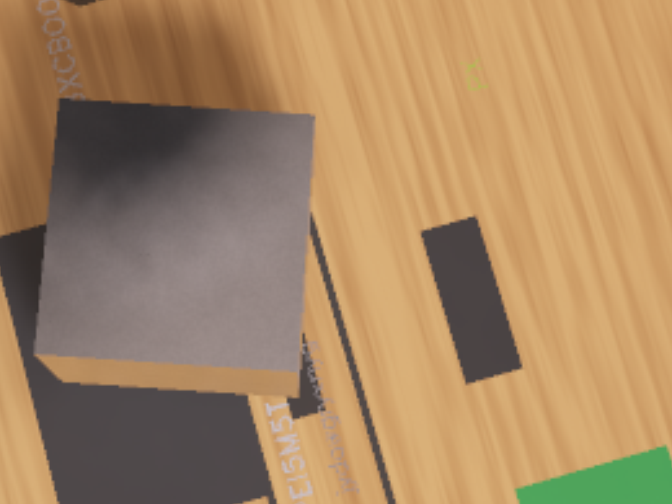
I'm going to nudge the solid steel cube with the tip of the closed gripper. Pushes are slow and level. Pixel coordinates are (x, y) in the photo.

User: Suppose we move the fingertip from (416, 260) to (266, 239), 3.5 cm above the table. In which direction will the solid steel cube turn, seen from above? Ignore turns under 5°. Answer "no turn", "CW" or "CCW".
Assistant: no turn
